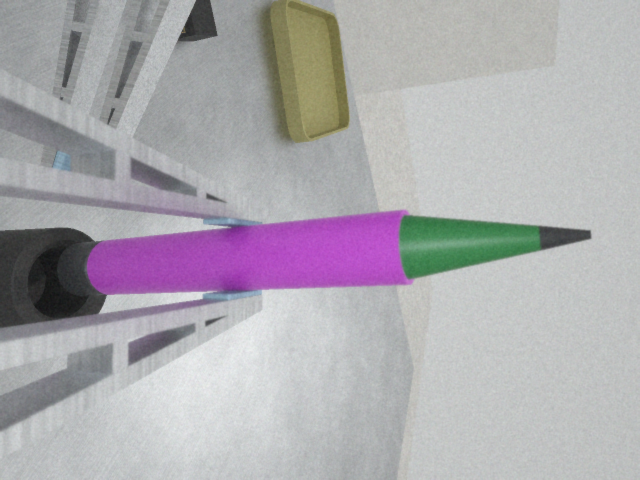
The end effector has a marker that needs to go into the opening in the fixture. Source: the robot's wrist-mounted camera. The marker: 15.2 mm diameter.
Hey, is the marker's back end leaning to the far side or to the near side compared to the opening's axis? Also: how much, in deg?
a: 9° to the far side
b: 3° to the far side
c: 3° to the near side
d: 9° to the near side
c

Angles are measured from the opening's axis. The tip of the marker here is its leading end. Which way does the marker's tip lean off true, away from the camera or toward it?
Away

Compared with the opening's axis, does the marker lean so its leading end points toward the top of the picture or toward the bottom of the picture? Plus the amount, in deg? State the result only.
down, 2°

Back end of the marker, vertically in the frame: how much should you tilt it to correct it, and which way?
2°, down

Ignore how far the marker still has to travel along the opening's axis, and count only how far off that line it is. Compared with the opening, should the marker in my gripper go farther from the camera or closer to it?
It should go closer to the camera.
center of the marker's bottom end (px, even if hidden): (79, 269)
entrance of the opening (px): (66, 282)
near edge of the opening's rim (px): (32, 282)
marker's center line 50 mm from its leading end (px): (219, 259)
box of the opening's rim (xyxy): [32, 246, 96, 318]
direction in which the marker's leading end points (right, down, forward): [-0.90, 0.07, 0.42]
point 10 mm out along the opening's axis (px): (92, 282)
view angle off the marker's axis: 37°
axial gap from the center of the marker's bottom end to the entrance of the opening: 0.27 cm
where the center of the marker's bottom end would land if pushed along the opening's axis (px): (72, 269)
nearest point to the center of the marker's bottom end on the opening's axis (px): (73, 282)
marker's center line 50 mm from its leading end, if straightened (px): (226, 269)
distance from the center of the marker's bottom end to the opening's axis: 0.41 cm
